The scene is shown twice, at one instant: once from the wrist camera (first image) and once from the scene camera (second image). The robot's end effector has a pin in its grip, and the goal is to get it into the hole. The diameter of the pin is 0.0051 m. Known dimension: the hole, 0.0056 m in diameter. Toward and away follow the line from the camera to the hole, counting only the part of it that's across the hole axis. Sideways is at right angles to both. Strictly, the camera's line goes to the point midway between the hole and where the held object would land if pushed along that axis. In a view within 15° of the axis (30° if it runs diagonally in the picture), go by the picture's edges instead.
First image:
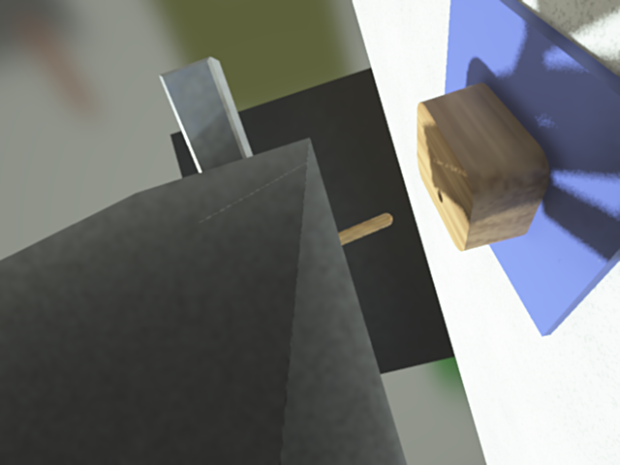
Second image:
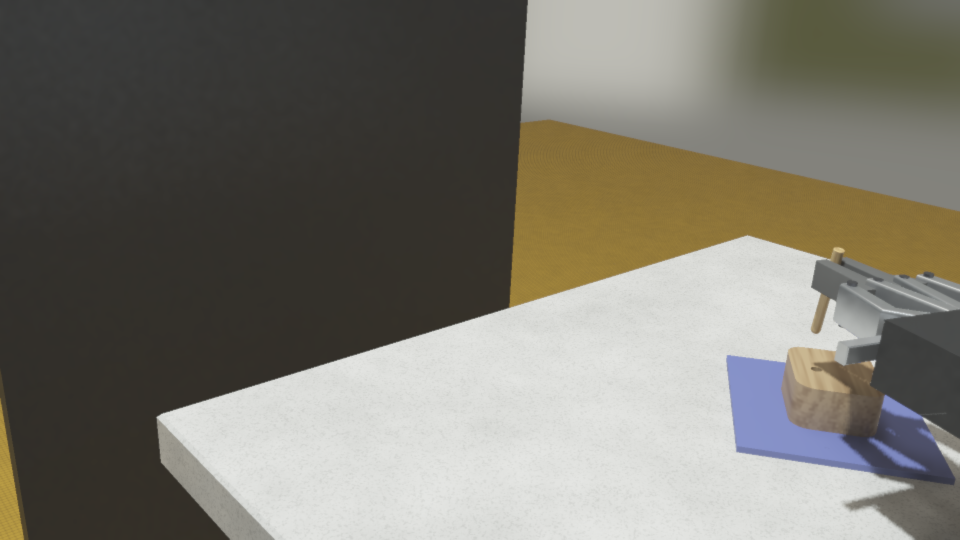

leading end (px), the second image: (814,333)
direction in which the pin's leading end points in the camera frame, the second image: [-0.04, 0.86, 0.51]
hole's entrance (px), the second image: (816,369)
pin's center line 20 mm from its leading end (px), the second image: (824,300)
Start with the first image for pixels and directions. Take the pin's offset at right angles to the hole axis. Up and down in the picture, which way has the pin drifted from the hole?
Down
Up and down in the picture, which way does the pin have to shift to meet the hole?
Up
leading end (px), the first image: (391,217)
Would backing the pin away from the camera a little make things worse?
Yes
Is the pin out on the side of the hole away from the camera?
Yes
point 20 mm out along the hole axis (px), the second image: (823,334)
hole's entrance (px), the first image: (440,196)
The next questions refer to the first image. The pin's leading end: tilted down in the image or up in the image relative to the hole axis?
up
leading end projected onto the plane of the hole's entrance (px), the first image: (439,203)
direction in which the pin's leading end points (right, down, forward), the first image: [0.92, -0.39, 0.03]
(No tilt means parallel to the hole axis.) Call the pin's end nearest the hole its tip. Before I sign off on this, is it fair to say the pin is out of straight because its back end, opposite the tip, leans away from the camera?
No
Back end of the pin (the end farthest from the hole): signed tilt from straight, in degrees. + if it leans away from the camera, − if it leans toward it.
-8°
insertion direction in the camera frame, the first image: [0.96, -0.27, -0.11]
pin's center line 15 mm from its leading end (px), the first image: (358,231)
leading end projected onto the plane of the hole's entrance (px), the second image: (807,368)
